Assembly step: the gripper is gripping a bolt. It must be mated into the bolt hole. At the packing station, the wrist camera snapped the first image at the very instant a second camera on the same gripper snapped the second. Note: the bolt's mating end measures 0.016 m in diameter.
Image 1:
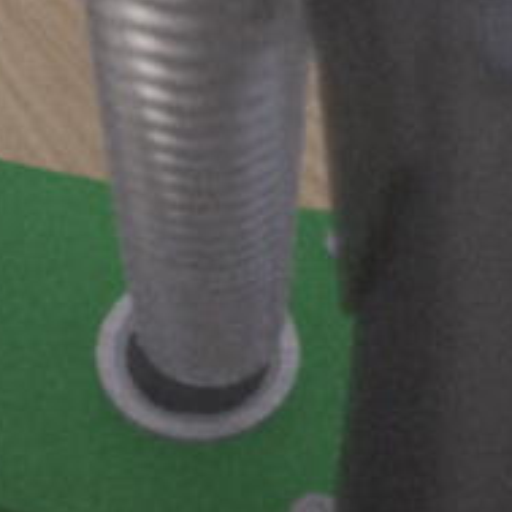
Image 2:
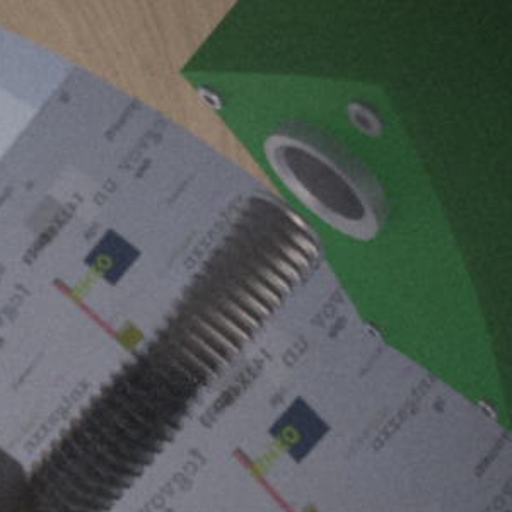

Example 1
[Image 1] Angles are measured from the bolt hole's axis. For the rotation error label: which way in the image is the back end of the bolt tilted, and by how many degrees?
Left, 2.6°
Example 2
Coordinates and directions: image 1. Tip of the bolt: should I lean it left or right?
Left.
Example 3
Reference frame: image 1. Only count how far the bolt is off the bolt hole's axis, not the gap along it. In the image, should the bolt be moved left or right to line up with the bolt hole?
Left
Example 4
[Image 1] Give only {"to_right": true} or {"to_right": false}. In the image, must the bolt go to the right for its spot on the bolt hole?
{"to_right": false}
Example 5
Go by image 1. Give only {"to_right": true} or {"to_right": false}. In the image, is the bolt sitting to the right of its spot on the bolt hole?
{"to_right": true}
